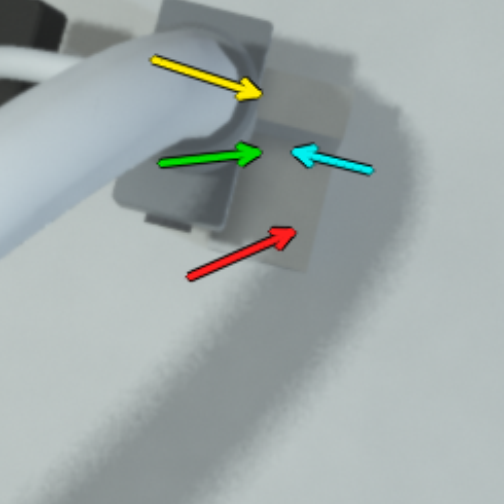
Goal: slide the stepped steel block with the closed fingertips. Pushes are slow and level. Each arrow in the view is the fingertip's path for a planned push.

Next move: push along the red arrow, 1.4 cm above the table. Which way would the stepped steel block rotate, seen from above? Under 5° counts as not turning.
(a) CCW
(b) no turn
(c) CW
a
